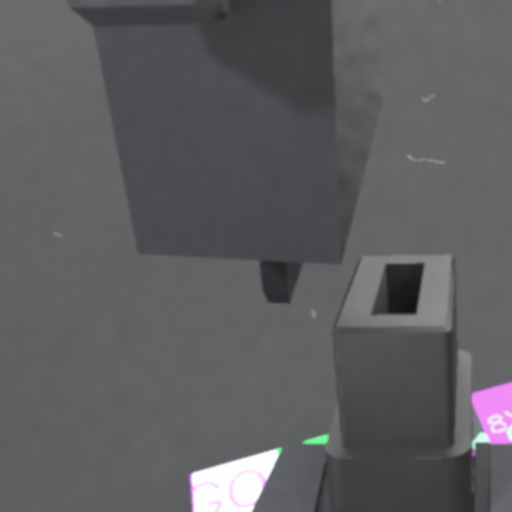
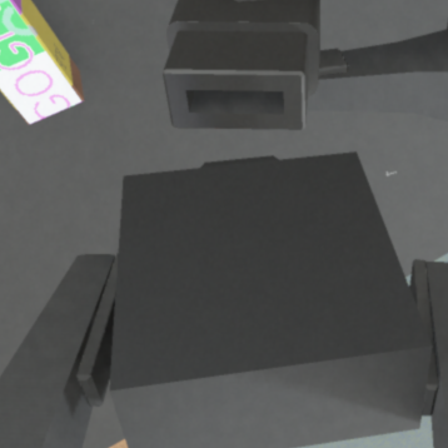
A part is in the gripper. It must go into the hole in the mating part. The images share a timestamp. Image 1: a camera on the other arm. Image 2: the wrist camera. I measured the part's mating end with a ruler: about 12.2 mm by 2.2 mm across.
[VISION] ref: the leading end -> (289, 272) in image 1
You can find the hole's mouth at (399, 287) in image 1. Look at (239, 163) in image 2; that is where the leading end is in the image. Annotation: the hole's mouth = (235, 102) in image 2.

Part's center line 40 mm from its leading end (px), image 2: (271, 367)
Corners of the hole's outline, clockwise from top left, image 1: (385, 263), (424, 263), (416, 314), (370, 315)

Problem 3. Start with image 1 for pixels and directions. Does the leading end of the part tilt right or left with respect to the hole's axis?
Left

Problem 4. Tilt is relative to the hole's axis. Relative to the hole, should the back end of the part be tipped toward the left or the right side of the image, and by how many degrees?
Toward the left side, 2 degrees

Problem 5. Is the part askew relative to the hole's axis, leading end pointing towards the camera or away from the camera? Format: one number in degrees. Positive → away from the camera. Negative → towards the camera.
12
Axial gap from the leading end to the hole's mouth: 1.5 mm
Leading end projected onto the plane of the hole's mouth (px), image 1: (291, 288)
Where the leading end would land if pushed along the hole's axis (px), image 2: (240, 157)
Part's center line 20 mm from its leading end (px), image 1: (272, 50)

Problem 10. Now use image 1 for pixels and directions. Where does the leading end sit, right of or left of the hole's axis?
Left

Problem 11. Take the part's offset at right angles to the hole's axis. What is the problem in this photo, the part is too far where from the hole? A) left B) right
A
